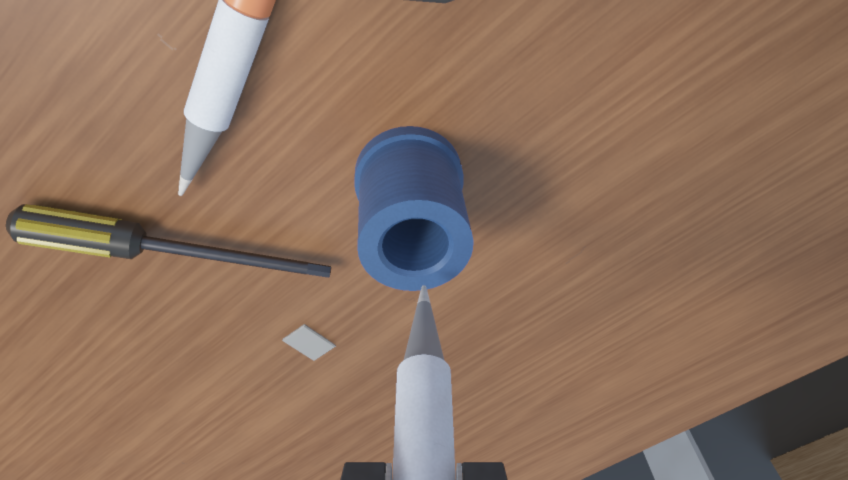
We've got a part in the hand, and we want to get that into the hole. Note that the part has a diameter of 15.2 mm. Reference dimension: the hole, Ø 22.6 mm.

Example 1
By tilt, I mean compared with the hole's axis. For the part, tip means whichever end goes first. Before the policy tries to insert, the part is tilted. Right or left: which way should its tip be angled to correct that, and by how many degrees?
Left, 4 degrees
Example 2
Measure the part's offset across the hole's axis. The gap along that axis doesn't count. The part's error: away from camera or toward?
Away from the camera.
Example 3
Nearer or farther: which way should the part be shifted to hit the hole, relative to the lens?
Nearer
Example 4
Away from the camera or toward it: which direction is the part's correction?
Toward the camera.
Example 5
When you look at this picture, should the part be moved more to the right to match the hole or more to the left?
left
